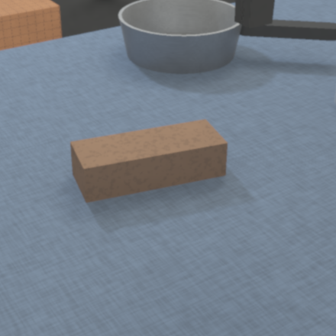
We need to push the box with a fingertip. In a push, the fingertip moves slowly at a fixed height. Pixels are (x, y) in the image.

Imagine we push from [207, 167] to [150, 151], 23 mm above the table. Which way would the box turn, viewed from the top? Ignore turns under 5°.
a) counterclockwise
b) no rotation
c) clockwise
a
